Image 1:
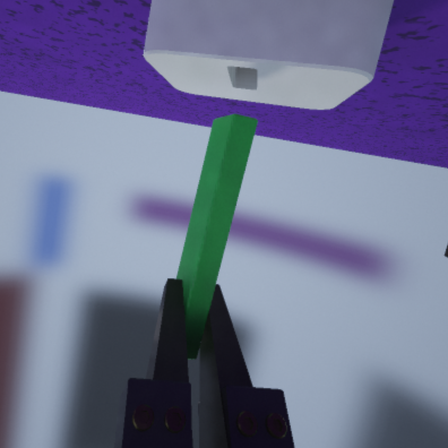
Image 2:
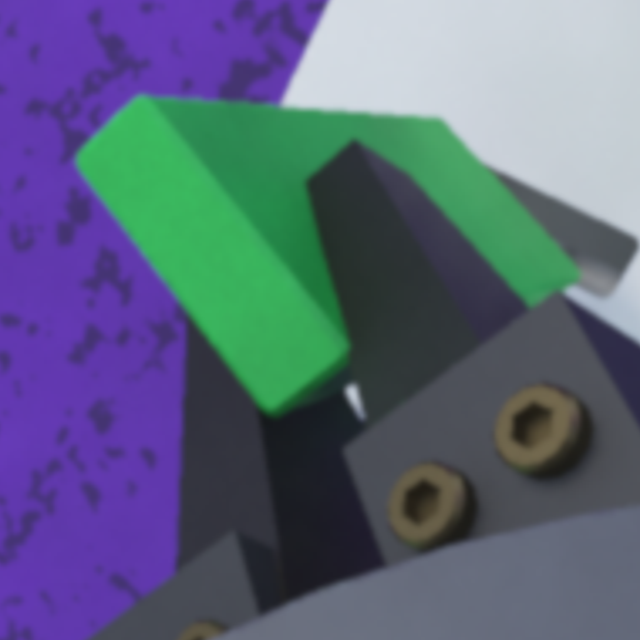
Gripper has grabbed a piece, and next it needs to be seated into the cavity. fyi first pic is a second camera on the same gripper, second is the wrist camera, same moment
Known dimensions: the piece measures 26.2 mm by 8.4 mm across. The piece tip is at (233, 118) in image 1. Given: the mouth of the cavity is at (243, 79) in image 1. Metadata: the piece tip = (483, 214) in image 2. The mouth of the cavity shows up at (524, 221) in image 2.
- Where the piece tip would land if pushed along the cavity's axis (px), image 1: (241, 81)
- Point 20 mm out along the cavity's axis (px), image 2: (483, 233)
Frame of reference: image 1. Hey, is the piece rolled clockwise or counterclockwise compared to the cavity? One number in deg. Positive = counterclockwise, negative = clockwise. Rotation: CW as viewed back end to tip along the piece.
-22
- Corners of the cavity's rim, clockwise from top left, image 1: (226, 65), (257, 68), (257, 90), (232, 87)
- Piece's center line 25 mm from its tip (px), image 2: (426, 221)
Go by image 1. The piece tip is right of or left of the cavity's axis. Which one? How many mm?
0.6 mm left
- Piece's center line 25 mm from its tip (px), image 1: (216, 187)
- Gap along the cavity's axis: 13.0 mm
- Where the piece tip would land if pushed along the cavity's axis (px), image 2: (509, 207)
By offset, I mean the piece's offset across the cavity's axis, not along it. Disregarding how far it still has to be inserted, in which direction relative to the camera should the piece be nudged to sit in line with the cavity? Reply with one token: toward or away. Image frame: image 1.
toward
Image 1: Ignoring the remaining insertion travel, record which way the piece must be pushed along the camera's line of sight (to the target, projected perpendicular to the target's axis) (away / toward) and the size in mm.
Toward, 2.5 mm
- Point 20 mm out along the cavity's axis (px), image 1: (231, 138)
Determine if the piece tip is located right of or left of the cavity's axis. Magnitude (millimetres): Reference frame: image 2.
1.9 mm left
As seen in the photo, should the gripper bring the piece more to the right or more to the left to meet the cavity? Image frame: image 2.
It should bring it more to the right.
